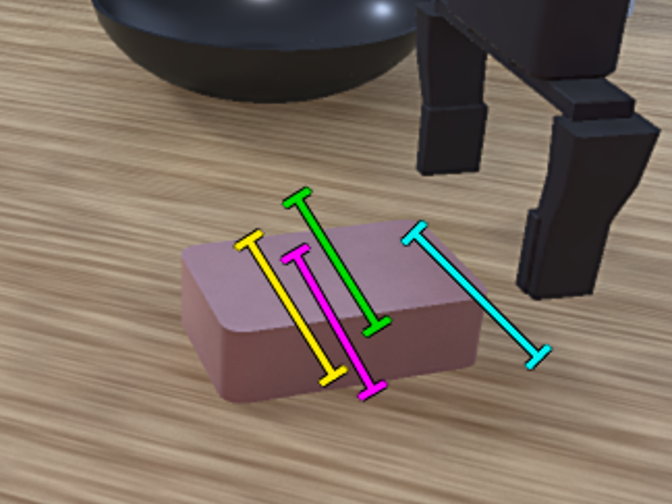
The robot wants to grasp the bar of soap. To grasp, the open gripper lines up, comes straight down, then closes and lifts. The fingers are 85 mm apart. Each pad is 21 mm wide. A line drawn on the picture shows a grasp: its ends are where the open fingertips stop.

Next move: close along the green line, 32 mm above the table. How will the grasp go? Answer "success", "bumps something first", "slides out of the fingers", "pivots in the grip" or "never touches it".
never touches it
